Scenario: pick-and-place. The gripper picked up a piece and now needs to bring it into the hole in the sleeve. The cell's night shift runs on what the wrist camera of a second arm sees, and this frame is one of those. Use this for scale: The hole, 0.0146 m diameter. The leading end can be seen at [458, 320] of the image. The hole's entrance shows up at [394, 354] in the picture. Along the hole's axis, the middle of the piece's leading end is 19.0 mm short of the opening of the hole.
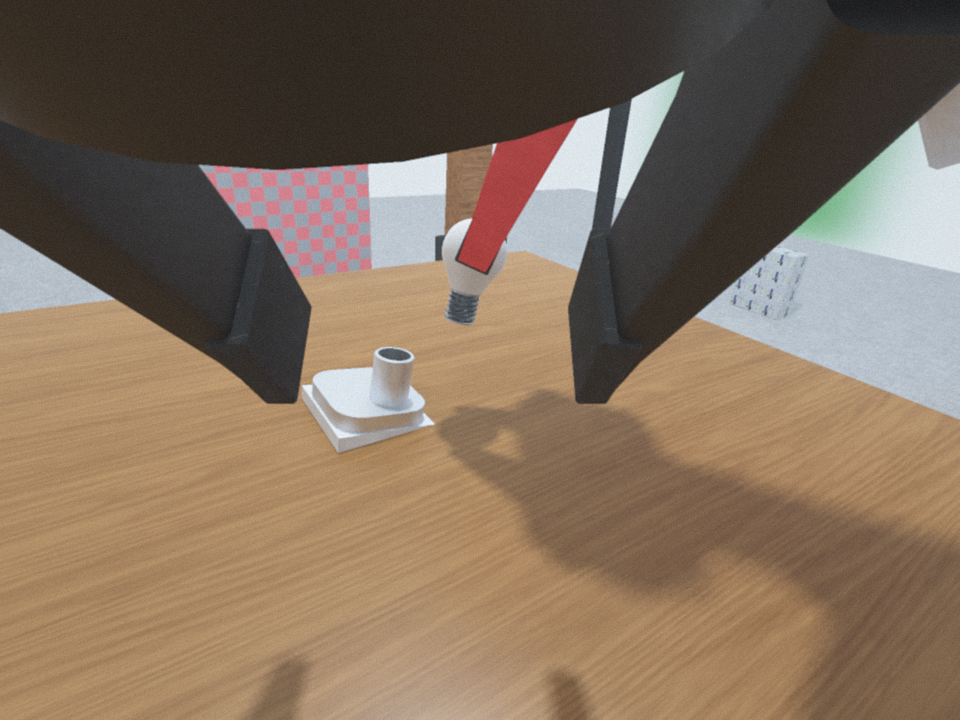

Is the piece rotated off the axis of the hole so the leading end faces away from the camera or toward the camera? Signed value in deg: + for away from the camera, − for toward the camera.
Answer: -1
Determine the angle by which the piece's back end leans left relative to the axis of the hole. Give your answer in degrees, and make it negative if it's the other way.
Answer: -3
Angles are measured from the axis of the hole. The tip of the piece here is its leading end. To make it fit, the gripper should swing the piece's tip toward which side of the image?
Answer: Right
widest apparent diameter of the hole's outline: 33 px
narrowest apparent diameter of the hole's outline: 12 px
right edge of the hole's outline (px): [411, 356]
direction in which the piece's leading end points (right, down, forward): [-0.23, 0.92, 0.33]
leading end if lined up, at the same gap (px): [400, 313]
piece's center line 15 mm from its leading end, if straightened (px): [464, 287]
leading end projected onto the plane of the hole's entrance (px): [451, 359]
